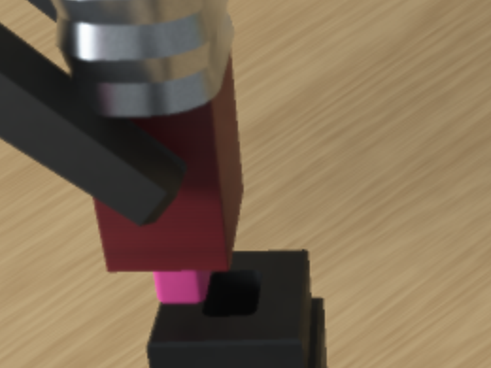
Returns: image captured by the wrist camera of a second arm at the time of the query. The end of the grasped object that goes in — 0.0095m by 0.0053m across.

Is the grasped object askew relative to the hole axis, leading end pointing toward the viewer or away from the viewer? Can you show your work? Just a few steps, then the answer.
If it were straight, the grasped object would be seen about 61° from end-on
It's seen about 57° from end-on
Its tail end leans 61 - 57 = 4° toward the viewer, so its leading end points away from the viewer
Final answer: Away
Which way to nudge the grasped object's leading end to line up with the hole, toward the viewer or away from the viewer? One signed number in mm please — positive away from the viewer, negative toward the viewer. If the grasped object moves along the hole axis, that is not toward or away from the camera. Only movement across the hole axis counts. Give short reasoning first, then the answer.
Leading end at [186, 279], hole at [233, 292]
Gap along the axis ≈ 3.1 mm
Pushed straight in, it lands at [190, 303]
Its miss has a component of 5.5 px toward the viewer
Scale that way ≈ 4.44 px/mm
Offset = 5.5 / 4.44 = 1.2 mm
Final answer: 1.2
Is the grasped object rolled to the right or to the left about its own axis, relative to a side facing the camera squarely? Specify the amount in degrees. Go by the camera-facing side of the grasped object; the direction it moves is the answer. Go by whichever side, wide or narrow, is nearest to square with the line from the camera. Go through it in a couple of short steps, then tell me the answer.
Across its leading end, its midline runs from [164, 279] to [209, 279]
Square to the camera, that would run from [163, 282] to [209, 276]
So it's rolled about 12° to the left
Final answer: Left, 12°
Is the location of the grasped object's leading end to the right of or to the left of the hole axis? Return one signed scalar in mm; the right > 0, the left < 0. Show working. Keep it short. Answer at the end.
Leading end at [186, 279], hole at [233, 292]
Gap along the axis ≈ 3.1 mm
Pushed straight in, it lands at [190, 303]
Its miss has a component of 44.0 px to the left
Scale that way ≈ 8.86 px/mm
Offset = 44.0 / 8.86 = 5.0 mm
Final answer: -5.0
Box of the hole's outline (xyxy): [200, 269, 263, 317]
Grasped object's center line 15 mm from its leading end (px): [169, 155]
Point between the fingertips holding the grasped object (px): [189, 143]
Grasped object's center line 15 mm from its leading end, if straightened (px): [168, 152]
